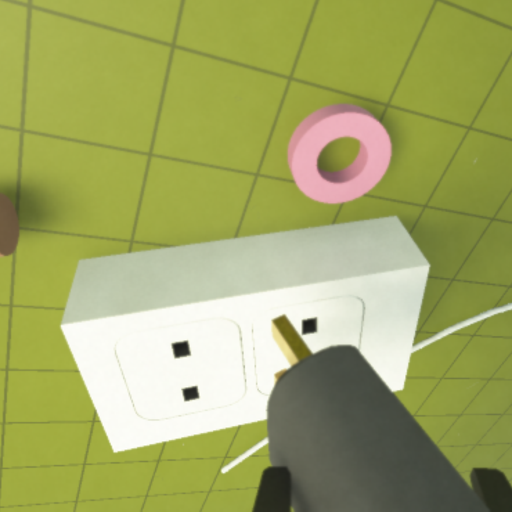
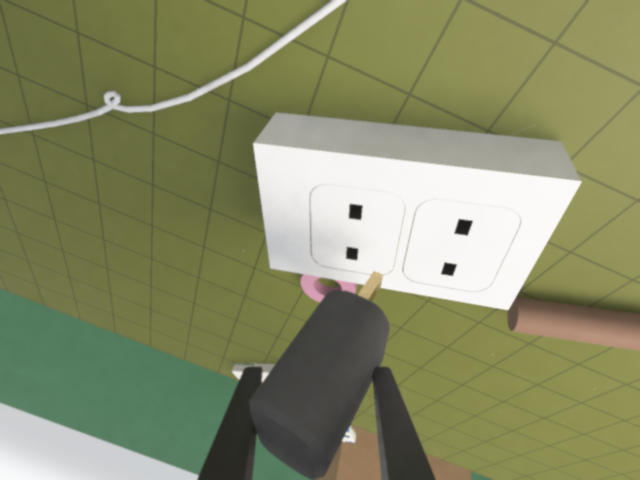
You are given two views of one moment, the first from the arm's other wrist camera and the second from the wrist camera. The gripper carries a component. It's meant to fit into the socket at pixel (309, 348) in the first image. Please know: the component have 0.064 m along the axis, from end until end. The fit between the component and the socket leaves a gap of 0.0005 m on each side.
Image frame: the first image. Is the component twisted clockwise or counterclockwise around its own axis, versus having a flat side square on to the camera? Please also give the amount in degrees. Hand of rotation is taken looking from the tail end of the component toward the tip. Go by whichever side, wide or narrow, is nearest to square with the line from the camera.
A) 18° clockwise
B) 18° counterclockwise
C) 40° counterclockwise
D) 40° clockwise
A

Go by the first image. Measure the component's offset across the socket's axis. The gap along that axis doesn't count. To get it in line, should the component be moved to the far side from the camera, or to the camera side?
To the far side from the camera, 21 mm.

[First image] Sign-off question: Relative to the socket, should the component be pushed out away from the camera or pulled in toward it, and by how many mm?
Out away from the camera, 21 mm

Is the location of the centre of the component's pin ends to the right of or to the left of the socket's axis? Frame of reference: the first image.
left

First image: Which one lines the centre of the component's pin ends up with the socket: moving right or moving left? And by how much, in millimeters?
9 mm right
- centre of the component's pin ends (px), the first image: [278, 351]
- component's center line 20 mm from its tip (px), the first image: [318, 414]
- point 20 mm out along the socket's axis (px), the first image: [325, 408]
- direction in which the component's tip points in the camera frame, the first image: [-0.50, -0.45, 0.74]
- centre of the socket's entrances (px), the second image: [353, 233]
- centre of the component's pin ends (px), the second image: [375, 295]
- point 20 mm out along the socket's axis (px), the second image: [344, 270]
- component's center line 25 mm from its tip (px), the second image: [346, 343]
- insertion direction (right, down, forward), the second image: [0.23, -0.67, 0.71]
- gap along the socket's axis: 13 mm
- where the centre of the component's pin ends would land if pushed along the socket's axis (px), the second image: [379, 272]
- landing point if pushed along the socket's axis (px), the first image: [270, 314]

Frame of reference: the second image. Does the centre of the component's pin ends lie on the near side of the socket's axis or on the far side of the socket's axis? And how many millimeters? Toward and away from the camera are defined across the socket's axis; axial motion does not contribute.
19 mm to the far side
